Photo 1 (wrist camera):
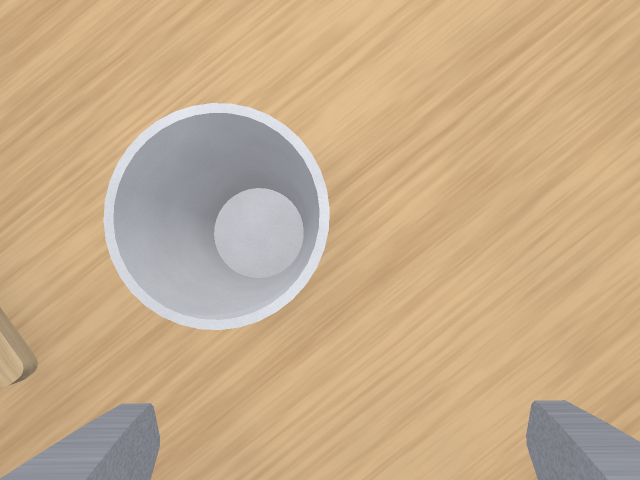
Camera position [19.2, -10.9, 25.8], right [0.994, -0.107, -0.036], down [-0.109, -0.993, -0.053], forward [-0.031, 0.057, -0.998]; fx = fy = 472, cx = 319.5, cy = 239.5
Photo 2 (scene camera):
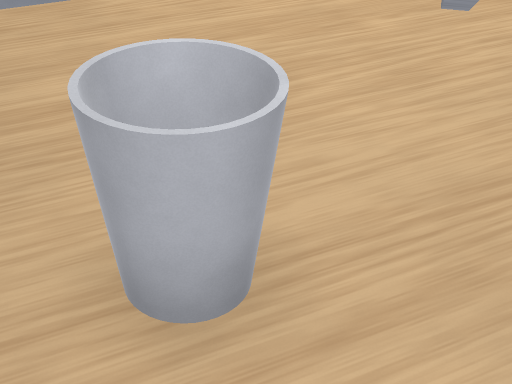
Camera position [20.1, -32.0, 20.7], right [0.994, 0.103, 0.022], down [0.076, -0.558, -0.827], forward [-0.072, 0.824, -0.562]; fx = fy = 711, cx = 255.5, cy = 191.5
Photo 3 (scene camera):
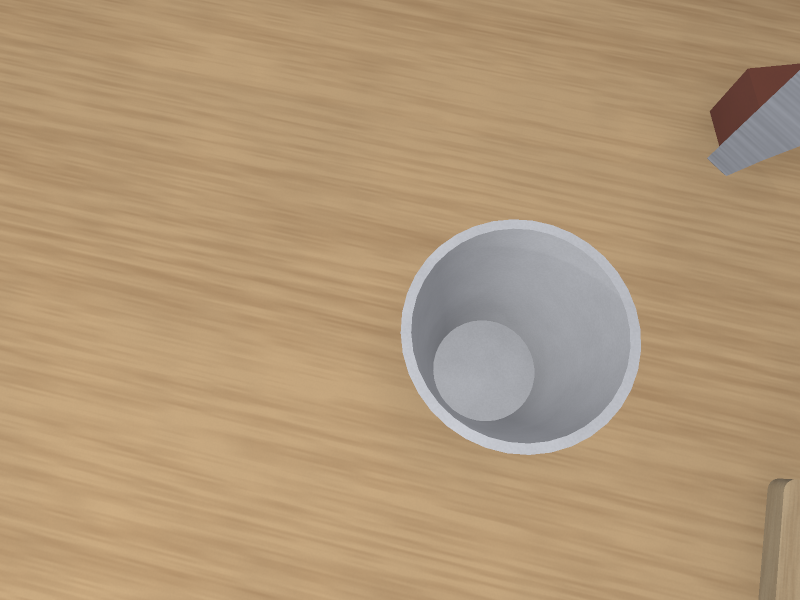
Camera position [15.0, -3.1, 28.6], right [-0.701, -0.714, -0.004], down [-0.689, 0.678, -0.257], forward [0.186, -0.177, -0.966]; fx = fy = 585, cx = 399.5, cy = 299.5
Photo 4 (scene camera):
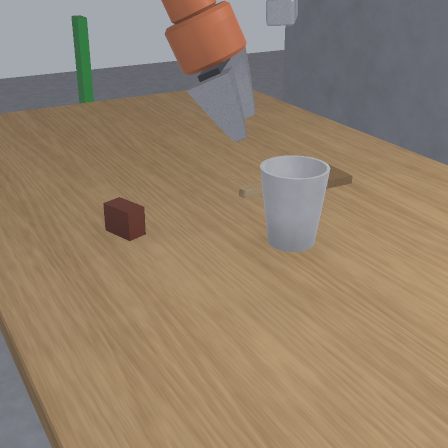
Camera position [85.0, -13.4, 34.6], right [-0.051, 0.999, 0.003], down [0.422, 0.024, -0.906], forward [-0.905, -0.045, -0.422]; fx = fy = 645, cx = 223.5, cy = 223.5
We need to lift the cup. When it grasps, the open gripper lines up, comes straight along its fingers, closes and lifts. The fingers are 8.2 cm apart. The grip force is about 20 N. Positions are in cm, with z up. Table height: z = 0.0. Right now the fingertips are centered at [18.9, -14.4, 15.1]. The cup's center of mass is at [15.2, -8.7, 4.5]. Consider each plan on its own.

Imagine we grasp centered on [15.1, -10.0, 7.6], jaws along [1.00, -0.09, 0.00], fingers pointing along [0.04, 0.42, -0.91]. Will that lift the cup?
Yes

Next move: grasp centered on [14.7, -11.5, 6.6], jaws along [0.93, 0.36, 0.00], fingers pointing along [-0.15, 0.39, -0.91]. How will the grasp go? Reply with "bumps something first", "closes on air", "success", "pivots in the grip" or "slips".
bumps something first

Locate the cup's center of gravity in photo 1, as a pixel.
[243, 226]

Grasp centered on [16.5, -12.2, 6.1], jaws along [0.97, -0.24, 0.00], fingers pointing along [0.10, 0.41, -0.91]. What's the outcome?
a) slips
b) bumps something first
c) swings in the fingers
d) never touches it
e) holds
b

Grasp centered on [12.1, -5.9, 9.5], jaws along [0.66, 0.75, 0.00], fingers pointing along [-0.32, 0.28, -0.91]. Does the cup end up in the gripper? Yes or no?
No

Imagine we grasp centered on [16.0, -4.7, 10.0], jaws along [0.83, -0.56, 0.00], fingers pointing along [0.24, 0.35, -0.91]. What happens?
The fingers miss it, and close on air.

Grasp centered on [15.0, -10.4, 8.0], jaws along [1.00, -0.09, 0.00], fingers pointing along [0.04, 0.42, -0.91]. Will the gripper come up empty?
No.

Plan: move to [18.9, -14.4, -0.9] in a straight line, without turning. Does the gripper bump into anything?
Yes.
